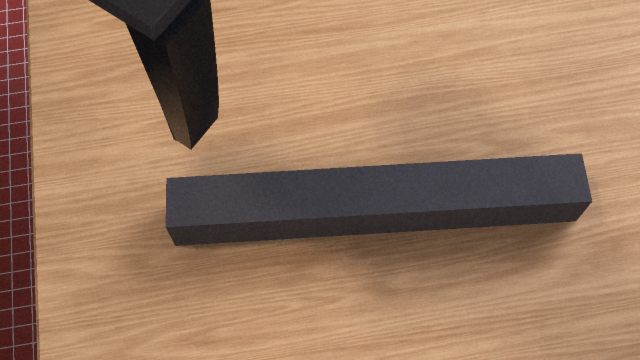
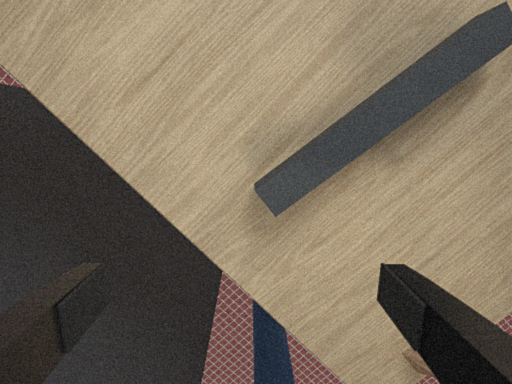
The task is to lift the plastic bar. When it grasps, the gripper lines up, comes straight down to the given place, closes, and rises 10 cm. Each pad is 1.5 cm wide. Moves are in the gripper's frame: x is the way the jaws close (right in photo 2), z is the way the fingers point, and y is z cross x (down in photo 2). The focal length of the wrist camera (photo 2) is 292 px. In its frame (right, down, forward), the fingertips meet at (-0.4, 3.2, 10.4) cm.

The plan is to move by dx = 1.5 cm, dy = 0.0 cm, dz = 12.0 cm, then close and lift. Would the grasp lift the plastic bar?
No

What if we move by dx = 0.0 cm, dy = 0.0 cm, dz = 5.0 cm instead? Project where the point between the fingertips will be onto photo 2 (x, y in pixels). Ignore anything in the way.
(246, 232)

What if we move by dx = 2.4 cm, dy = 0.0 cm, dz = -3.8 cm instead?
(347, 364)

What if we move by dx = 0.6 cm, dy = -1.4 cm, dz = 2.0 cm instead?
(260, 225)

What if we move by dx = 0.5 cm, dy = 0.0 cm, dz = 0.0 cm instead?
(258, 281)
